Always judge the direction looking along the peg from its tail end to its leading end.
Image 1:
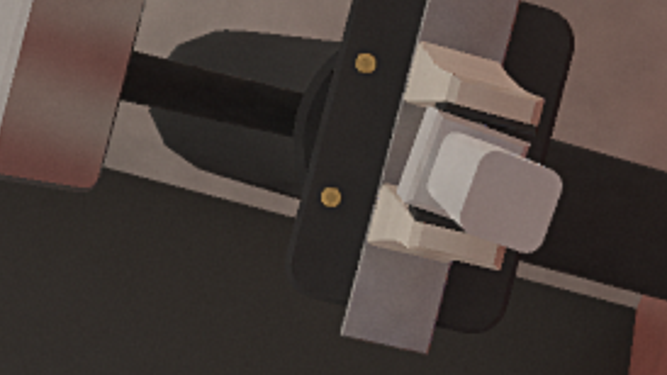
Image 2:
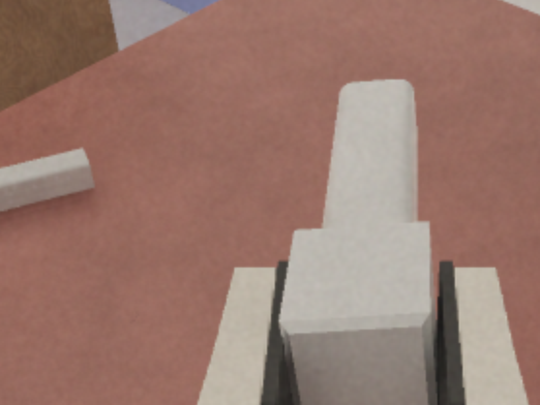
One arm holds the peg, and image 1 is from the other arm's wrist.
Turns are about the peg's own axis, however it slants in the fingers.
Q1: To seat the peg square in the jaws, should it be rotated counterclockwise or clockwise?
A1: Clockwise
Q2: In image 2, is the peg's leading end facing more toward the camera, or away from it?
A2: Away
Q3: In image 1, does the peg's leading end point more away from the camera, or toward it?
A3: Toward
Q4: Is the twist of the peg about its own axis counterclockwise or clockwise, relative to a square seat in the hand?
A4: Counterclockwise
